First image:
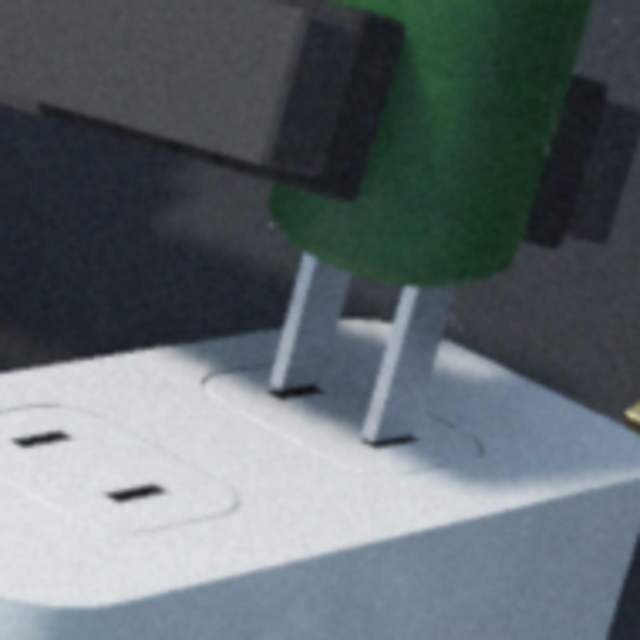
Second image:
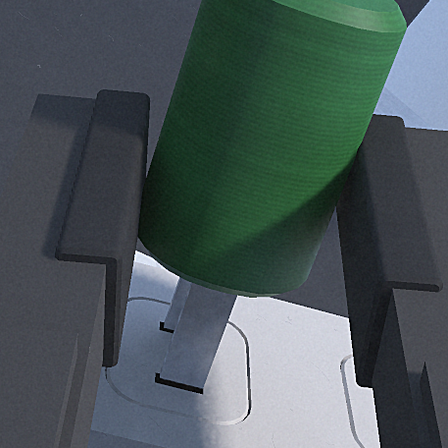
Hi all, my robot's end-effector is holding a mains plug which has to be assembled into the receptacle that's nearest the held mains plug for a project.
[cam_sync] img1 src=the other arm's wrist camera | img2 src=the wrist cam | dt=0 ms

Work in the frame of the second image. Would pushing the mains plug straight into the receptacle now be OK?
Yes. It's lined up and straight, so guide it straight in.
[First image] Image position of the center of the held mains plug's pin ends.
(340, 412)
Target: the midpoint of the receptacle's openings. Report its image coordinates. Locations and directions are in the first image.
(342, 416)
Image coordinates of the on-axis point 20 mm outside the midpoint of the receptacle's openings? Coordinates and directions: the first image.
(391, 225)
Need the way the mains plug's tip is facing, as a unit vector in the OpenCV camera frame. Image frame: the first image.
[-0.19, 0.85, 0.49]
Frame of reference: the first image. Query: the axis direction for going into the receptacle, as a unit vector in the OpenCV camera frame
[-0.17, 0.86, 0.47]
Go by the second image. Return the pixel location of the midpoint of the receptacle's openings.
(180, 356)
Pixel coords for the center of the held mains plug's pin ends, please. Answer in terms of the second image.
(182, 356)
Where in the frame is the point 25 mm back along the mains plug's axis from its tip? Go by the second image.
(234, 208)
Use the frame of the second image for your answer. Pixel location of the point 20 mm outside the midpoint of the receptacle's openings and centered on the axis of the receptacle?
(222, 242)
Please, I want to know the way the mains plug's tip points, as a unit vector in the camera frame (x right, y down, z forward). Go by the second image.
[-0.31, 0.87, 0.39]
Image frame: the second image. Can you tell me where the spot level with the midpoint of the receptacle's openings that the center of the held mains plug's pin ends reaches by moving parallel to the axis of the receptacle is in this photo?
(181, 357)
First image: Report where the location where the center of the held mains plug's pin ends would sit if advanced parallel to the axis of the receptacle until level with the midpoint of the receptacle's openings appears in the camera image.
(339, 415)
